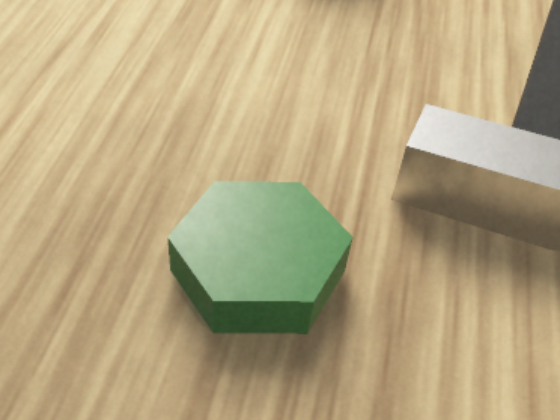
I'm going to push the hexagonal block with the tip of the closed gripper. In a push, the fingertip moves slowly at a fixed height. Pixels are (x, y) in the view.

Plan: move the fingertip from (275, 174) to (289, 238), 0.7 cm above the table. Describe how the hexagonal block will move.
It slides, and turns clockwise by about 15° (seen from above).

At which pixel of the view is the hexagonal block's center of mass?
(258, 254)

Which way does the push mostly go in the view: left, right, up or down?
down
